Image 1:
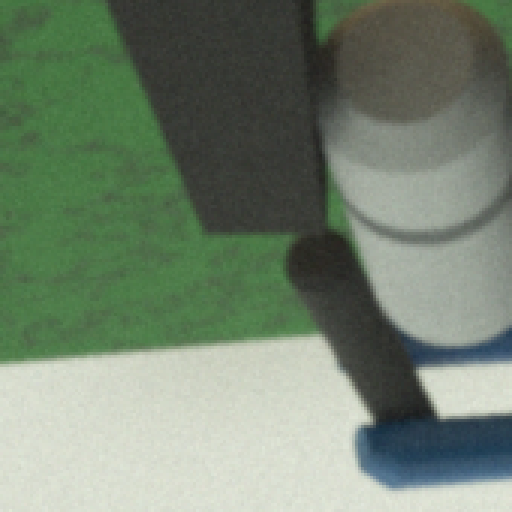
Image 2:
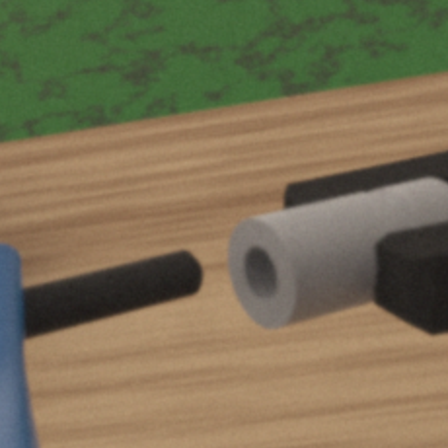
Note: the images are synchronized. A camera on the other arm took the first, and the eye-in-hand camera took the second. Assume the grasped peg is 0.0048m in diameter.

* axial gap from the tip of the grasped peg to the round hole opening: 1.4 mm
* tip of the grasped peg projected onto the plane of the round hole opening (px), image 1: (311, 244)
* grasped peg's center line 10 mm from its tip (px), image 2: (112, 291)
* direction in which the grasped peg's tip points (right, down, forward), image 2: [0.86, -0.15, 0.49]
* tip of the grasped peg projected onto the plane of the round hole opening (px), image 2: (205, 268)
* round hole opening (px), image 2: (260, 273)
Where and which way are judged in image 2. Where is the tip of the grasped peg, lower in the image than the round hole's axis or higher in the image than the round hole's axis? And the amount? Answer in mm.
1.8 mm higher
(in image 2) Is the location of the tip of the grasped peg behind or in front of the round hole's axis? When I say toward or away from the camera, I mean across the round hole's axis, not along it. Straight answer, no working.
behind
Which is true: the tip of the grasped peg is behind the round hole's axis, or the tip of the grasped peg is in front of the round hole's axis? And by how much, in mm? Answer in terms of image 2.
9.5 mm behind
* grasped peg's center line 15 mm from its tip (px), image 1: (369, 350)
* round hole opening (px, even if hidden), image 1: (457, 268)
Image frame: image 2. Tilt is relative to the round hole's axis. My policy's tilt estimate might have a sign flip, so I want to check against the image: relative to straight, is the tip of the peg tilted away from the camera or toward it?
The tip is tilted away from the camera.
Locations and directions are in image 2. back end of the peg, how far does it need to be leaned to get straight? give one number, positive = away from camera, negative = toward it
+4.6°
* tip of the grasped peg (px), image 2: (194, 270)
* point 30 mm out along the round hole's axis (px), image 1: (500, 437)
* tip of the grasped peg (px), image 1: (315, 254)
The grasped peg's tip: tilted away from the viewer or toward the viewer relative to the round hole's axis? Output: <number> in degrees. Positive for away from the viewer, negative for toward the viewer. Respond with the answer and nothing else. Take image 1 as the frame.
2.6
